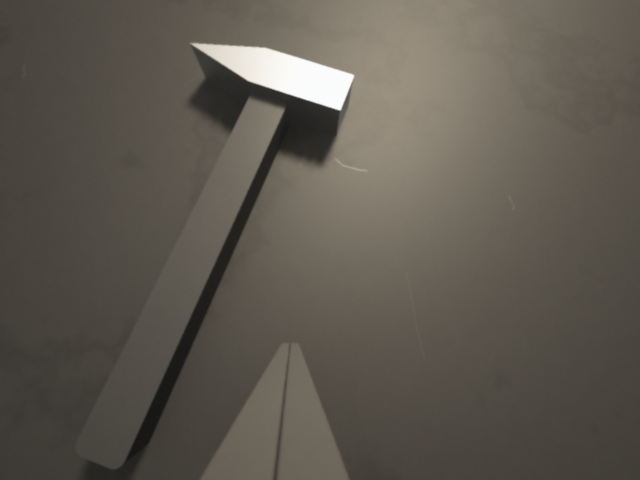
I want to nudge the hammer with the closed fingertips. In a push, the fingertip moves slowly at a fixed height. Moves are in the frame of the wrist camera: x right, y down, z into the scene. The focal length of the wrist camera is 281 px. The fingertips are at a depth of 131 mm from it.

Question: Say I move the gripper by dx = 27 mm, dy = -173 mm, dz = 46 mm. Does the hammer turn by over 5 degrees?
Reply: Yes

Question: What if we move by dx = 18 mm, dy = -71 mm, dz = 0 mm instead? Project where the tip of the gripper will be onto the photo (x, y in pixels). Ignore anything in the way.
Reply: (328, 194)

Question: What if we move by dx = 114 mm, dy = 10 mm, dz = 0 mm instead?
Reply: (535, 369)
